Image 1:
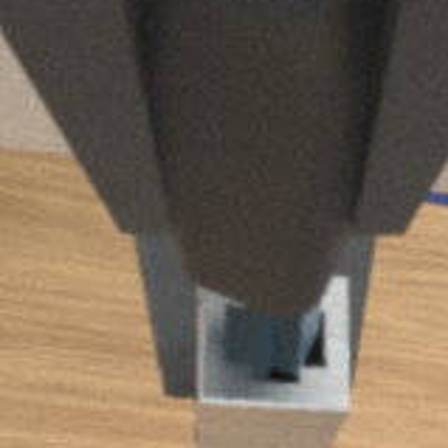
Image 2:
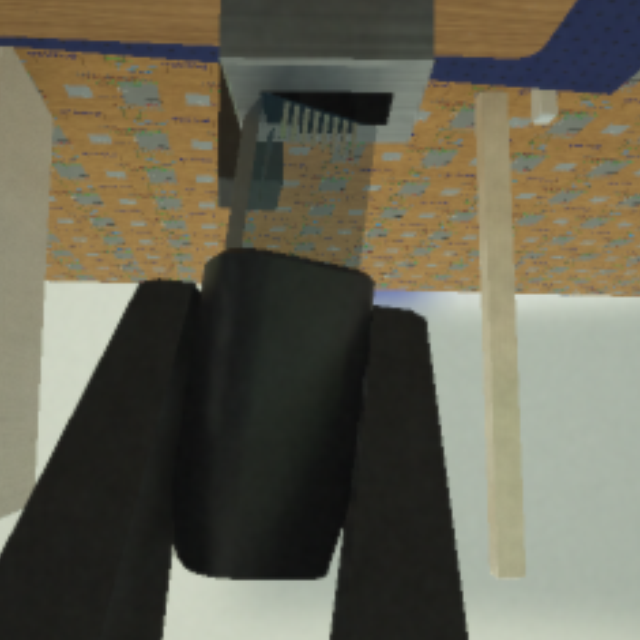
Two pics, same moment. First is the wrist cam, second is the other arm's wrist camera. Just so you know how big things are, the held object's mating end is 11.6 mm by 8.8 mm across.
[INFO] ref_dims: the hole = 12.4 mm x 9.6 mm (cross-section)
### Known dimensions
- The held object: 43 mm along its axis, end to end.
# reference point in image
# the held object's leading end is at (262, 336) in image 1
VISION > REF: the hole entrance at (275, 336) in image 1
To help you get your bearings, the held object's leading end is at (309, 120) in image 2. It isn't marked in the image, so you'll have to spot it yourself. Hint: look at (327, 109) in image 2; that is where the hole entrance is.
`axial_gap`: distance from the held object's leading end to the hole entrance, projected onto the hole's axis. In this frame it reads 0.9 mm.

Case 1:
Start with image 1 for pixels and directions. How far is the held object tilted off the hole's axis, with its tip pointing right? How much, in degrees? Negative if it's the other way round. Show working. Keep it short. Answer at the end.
Tip at (262, 336)
30 mm back along its center line: (262, 113)
If it were straight, that would be at (308, 116)
The difference has a component of 46.4 px left
At about 13.09 px/mm, that's 46.4 / 13.09 = 3.5 mm
Its tail end leans asin(3.5 / 30) = 7° that way, so its tip points right
Answer: 7
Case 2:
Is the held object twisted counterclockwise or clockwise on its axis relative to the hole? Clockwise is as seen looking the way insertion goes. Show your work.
Across its tip, its midline runs from (218, 318) to (307, 354)
Matched to the hole, that would run from (214, 336) to (311, 336)
So it's rolled about 23° clockwise
Answer: Clockwise
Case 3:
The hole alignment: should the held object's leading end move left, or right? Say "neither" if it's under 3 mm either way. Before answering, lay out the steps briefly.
Tip at (262, 336), hole at (275, 336)
Gap along the axis ≈ 0.9 mm
Pushed straight in, it lands at (262, 340)
Its miss has a component of 12.7 px left
Scale that way ≈ 8.29 px/mm
Offset = 12.7 / 8.29 = 1.5 mm
Answer: neither
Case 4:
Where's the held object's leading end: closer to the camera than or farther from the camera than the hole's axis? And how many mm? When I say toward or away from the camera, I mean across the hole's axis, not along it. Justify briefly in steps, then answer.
Image 1: tip at (262, 336), hole at (275, 336)
Image 2: tip at (309, 120), hole at (327, 109)
Let g be the gap along the axis, d the offset away from image 1's camera, and s the offset to the right in image 1
s ≈ -1.5 mm
In image 1 it looks -0.4 mm out along the axis: 0.53 g + 0.85 d + 0.01 s = -0.4
In image 2 it looks 1.0 mm out along the axis: 0.91 g - 0.41 d + 0.09 s = 1.0
Solving: g = 0.8 mm, d = -1.0 mm
Answer: Closer, 1.0 mm
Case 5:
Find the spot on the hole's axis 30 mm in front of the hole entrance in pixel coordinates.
(327, 121)
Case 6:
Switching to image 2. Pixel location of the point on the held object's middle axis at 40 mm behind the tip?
(254, 534)
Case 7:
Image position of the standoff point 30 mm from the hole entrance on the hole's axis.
(325, 418)
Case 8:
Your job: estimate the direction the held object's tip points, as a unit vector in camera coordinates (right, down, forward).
[0.12, -0.99, 0.11]
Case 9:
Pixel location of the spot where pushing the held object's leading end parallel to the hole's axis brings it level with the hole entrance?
(309, 111)
